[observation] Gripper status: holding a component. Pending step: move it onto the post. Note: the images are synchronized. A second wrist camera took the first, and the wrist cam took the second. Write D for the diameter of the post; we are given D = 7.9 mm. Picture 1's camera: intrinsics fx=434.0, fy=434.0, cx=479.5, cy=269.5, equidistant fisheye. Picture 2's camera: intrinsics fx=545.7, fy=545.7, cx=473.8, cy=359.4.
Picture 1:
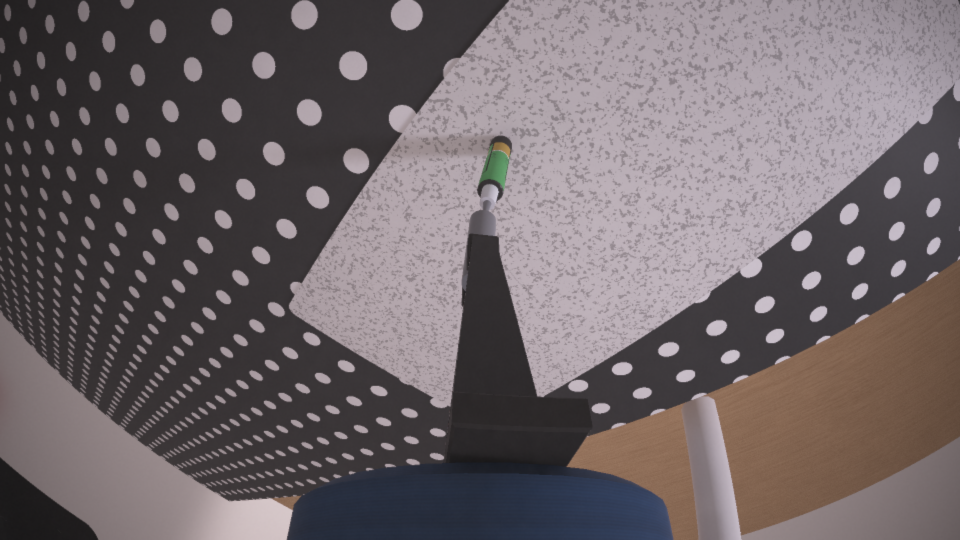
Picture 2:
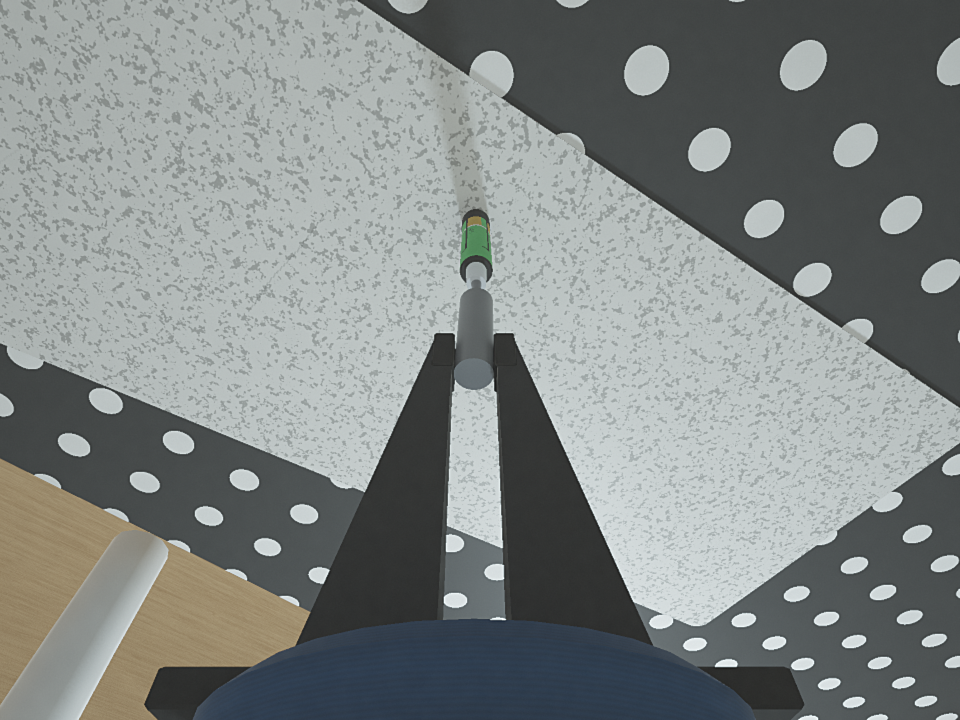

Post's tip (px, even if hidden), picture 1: (485, 212)
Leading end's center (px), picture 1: (482, 220)
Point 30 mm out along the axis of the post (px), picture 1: (475, 252)
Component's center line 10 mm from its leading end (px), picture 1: (481, 234)
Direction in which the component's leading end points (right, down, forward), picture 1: [0.06, -0.65, 0.76]
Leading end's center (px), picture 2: (476, 301)
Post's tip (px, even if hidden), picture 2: (476, 293)
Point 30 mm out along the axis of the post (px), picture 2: (476, 335)
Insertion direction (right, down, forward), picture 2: [0.00, -0.53, 0.85]
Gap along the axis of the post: 6.7 mm
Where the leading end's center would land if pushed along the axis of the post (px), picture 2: (476, 293)
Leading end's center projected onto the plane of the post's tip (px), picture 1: (484, 212)
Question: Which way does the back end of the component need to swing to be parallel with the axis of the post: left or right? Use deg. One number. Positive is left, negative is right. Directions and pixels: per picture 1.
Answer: 5
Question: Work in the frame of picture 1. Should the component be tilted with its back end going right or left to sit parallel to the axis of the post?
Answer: Left
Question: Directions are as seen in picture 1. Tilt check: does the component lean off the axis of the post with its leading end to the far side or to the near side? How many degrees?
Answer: Near side, 1°
